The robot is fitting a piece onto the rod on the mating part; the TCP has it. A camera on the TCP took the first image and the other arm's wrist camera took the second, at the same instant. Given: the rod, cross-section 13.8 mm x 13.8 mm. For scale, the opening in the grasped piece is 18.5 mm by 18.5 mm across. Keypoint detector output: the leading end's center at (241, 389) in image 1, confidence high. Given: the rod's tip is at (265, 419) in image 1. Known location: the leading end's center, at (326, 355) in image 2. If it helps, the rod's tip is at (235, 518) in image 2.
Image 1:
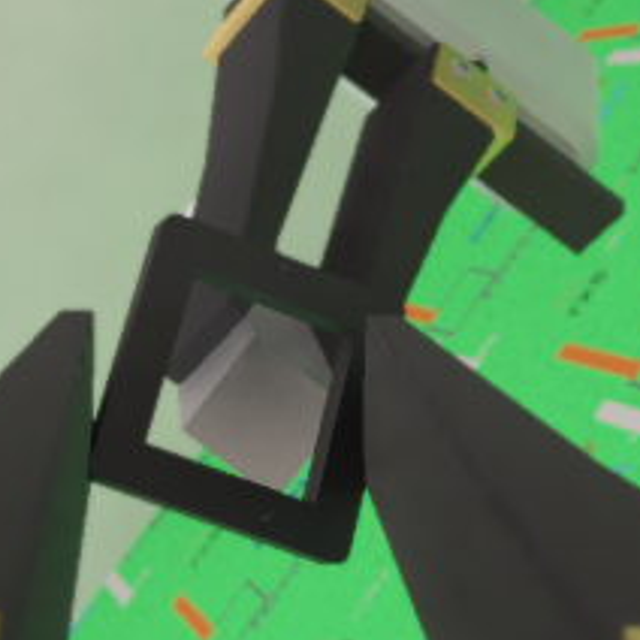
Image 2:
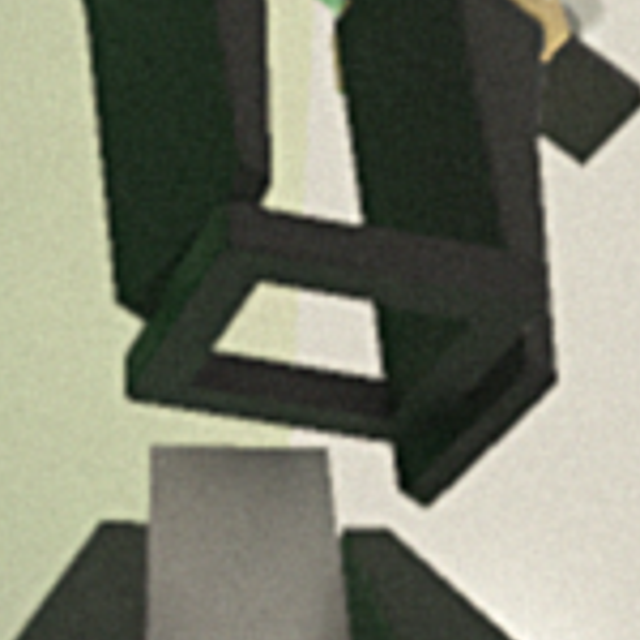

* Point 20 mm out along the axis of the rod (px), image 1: (280, 475)
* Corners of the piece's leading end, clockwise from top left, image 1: (156, 217), (391, 309), (331, 569), (75, 477)
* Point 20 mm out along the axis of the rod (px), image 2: (229, 373)
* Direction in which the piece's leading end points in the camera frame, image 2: [-0.03, 0.82, -0.57]
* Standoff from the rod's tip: 16.9 mm
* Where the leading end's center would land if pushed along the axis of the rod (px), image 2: (340, 477)
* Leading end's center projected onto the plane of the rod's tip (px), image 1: (231, 349)
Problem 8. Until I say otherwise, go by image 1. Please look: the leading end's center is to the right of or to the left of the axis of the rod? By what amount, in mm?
1.7 mm left
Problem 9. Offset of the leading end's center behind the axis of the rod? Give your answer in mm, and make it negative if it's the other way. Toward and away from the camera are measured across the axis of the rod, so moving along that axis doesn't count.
-8.8
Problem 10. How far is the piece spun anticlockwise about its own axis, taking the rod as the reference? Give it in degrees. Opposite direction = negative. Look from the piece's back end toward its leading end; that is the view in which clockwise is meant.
16.7
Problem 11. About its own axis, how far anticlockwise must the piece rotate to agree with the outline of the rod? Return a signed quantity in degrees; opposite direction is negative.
-16.7
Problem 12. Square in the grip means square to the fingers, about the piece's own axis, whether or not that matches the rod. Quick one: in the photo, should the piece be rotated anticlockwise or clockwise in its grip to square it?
It should be rotated anticlockwise in its grip.
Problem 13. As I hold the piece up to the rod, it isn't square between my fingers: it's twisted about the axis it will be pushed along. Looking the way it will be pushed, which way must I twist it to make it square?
Counterclockwise
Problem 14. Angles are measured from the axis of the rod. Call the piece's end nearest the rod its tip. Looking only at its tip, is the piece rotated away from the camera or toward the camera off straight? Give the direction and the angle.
Away from the camera, 18.1°
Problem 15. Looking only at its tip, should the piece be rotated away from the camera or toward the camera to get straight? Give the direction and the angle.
Toward the camera, 18.1°
